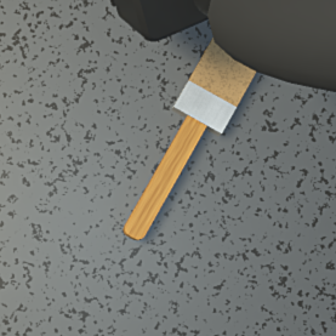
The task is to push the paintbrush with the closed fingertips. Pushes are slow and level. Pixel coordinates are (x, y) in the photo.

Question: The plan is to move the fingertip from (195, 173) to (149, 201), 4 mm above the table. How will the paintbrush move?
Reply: It slides, and turns clockwise by about 5° (seen from above).
